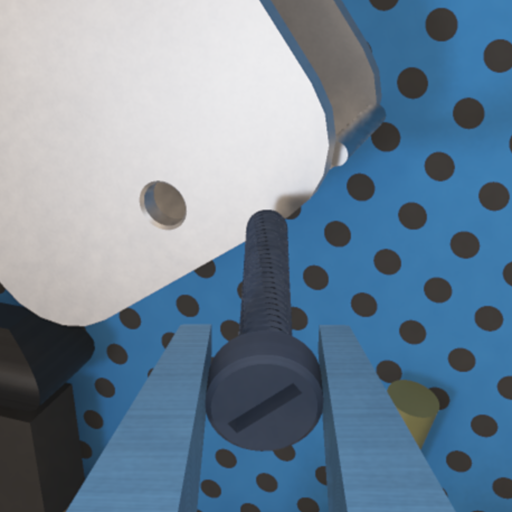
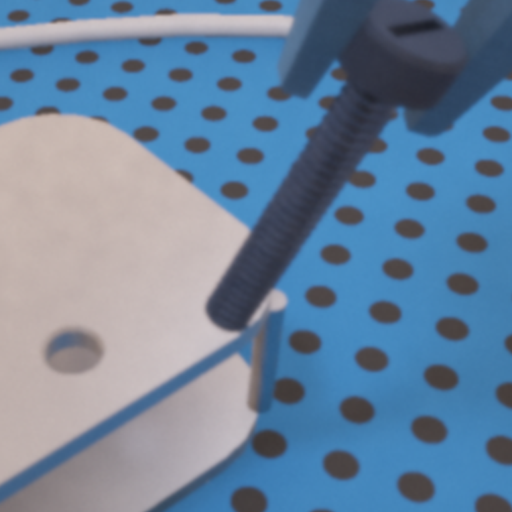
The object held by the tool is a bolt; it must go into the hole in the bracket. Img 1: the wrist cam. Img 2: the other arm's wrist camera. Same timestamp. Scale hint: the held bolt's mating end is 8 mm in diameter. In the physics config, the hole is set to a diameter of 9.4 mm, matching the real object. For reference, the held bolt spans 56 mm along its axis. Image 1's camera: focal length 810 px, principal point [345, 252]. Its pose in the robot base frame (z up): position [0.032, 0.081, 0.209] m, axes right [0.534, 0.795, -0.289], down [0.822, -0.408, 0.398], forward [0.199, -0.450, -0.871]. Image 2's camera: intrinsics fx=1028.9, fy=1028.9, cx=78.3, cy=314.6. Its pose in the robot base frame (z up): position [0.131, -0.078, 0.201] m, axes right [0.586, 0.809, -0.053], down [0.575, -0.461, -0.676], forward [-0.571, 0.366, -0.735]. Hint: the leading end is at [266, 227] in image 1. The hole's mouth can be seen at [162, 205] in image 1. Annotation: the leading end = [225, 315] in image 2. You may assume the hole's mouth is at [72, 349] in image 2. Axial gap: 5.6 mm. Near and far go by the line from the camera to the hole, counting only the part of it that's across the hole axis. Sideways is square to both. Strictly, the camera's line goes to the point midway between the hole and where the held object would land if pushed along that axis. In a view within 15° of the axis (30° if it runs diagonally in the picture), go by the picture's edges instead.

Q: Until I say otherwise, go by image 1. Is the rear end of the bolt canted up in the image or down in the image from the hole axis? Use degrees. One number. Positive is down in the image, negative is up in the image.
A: 15

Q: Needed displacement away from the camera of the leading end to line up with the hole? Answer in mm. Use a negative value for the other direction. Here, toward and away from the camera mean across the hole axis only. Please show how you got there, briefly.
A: Image 1: leading end at [266, 227], hole at [162, 205]
Image 2: leading end at [225, 315], hole at [72, 349]
Let g be the gap along the axis, d the offset away from image 1's camera, and s the offset downward in image 1
s ≈ 16.2 mm
In image 1 it looks -13.1 mm out along the axis: 0.59 g + 0.8 d - 0.07 s = -13.1
In image 2 it looks 3.3 mm out along the axis: 0.65 g - 0.48 d - 0.58 s = 3.3
Solving: g = 5.5 mm, d = -19.0 mm
=> 19.0

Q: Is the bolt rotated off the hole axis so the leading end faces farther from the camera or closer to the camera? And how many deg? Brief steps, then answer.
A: Leading end at [266, 227]
50 mm back along its center line: [264, 381]
If it were straight, that would be at [129, 364]
The difference has a component of 72.6 px closer to the camera
At about 5.7 px/mm, that's 72.6 / 5.7 = 12.7 mm
Its rear end leans asin(12.7 / 50) = 15° that way, so its leading end points farther from the camera
=> 15 degrees farther

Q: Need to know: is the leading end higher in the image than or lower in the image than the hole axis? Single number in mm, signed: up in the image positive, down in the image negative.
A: -16.2
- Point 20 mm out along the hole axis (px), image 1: [109, 243]
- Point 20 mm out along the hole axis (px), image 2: [64, 263]
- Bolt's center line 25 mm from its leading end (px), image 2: [298, 205]
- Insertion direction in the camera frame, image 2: [0.05, 0.68, 0.73]
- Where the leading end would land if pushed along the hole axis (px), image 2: [223, 338]
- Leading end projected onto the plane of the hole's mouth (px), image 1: [277, 216]
